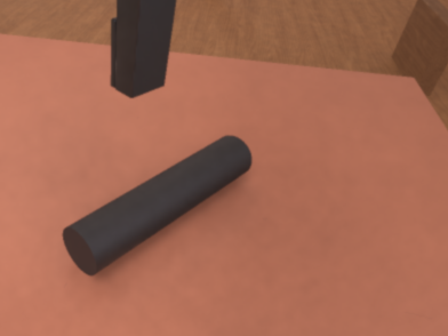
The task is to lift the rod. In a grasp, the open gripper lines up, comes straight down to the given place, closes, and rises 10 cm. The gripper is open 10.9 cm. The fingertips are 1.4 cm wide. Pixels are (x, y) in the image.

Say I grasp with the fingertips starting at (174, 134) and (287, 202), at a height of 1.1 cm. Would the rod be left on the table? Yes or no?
No
